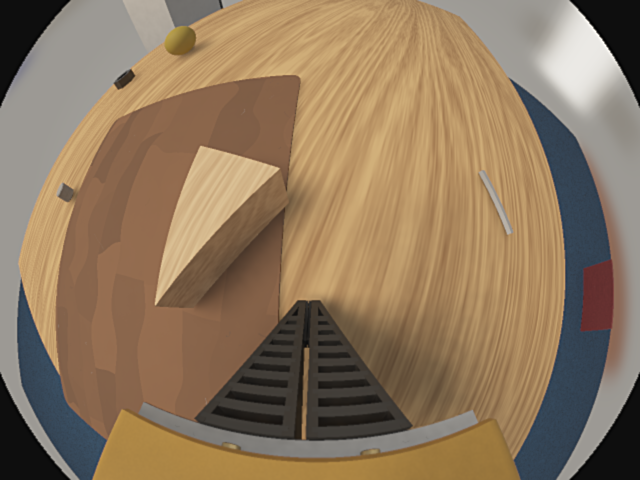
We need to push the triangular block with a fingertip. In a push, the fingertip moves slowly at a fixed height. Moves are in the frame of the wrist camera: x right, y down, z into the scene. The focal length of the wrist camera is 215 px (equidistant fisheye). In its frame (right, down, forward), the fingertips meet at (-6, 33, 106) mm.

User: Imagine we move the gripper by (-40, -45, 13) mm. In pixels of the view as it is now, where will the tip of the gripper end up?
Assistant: (242, 219)

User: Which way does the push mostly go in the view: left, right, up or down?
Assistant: up

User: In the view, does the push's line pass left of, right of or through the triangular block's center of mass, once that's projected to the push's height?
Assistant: Right of it

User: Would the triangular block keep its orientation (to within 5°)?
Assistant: No

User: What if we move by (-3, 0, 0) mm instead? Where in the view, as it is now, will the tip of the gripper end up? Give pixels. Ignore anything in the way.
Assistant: (303, 304)

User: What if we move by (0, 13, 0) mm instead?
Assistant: (309, 326)

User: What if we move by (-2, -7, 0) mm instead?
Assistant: (305, 291)
